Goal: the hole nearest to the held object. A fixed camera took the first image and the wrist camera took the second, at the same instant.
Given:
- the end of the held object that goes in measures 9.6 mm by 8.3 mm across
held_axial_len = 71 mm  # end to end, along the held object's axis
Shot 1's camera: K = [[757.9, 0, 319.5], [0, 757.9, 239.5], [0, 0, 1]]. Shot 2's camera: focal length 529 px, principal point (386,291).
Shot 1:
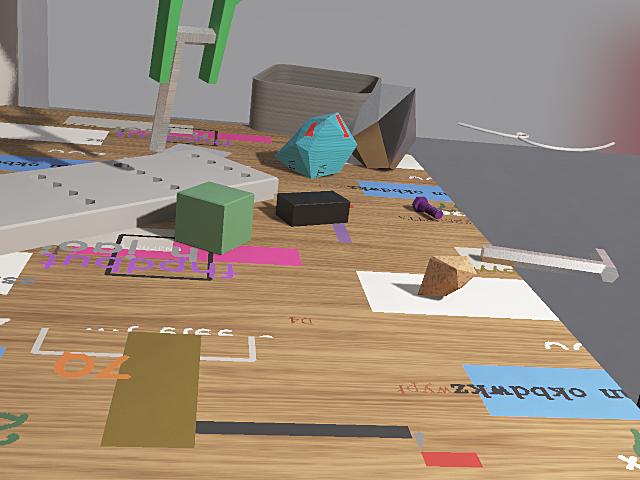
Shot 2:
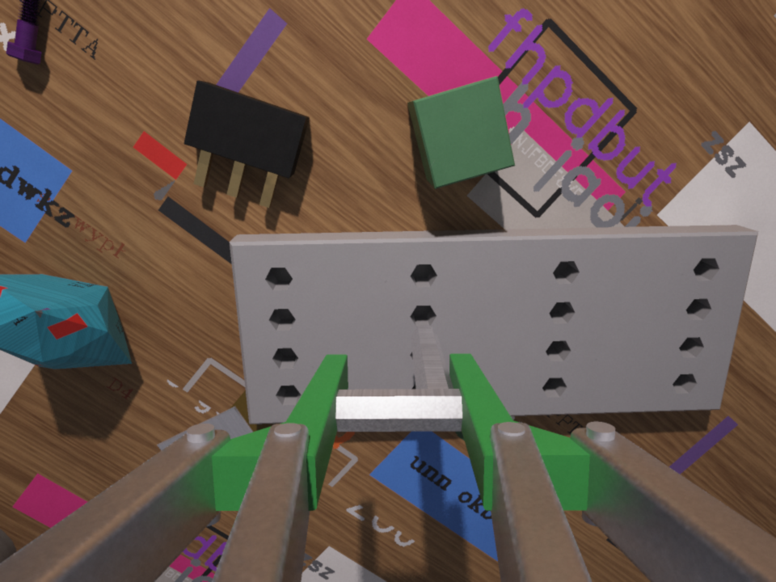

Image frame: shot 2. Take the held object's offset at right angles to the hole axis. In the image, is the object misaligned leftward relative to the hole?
Yes
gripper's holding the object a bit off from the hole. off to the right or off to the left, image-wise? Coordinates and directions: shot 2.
to the left
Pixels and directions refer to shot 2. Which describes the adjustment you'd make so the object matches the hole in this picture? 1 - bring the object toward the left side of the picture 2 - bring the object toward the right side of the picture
2
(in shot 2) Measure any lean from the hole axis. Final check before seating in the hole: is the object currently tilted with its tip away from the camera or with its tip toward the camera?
It is tilted with its tip 9° away from the camera.
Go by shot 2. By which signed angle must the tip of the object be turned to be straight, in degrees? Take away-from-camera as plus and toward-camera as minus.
-9°
